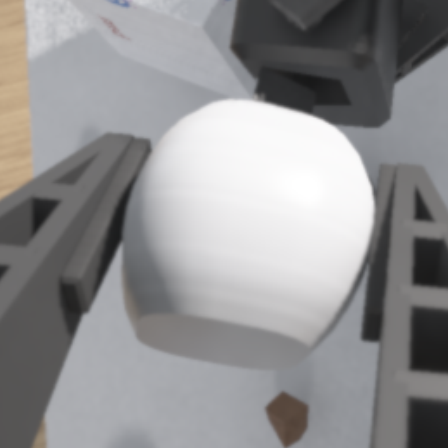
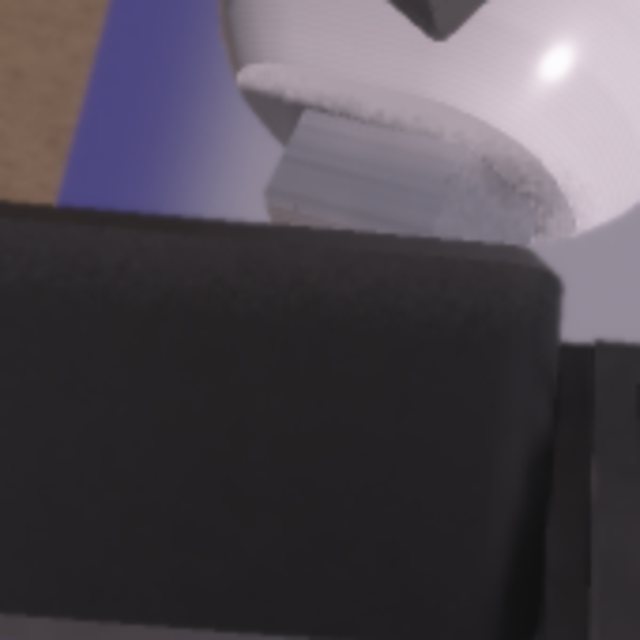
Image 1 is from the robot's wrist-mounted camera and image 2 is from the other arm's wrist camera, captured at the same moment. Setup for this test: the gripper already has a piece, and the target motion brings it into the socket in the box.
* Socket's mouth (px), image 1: (311, 90)
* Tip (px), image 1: (279, 104)
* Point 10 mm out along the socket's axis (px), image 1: (303, 155)
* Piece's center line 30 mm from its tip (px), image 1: (231, 304)
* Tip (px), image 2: (363, 250)
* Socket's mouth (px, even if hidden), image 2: (324, 271)
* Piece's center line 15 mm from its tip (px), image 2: (449, 65)
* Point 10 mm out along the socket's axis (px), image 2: (342, 129)
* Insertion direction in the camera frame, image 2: [-0.07, 0.93, -0.35]
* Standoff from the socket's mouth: 3.0 mm
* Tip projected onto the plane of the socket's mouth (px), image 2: (358, 292)
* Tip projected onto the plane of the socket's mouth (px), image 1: (282, 84)
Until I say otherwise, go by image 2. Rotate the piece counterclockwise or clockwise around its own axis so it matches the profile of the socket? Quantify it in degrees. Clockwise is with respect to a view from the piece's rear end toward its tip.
Counterclockwise, 19°
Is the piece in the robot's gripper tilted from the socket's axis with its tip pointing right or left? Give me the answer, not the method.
Left
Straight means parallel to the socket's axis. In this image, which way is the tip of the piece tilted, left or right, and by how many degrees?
Left, 17 degrees
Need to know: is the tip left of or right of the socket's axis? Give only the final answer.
Right
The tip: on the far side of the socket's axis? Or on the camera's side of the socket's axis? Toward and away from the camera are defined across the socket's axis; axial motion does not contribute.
Far side
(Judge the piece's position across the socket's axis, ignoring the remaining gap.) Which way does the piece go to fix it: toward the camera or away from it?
Toward the camera, 3.9 mm.
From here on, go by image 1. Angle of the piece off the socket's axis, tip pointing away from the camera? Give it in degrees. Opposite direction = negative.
17
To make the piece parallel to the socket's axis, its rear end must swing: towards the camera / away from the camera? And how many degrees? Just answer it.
Away, 17°
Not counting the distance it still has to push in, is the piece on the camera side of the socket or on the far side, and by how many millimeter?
On the camera side, 1.1 mm.
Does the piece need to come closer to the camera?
No.
